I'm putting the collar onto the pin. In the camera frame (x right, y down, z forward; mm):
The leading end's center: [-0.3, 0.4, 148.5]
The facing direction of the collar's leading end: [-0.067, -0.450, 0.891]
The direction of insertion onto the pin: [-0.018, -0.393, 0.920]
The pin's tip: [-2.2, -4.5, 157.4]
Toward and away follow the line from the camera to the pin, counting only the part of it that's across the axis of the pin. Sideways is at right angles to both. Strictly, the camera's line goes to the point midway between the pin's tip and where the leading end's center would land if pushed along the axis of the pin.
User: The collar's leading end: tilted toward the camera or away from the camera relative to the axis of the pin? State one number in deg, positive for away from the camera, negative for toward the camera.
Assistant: -4

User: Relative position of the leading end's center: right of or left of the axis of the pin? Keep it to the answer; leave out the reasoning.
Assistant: Right

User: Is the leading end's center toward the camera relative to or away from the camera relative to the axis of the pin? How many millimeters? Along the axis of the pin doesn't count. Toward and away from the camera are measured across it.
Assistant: Away, 1 mm

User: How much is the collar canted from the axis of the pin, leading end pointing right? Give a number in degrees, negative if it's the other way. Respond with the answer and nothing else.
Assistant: -3
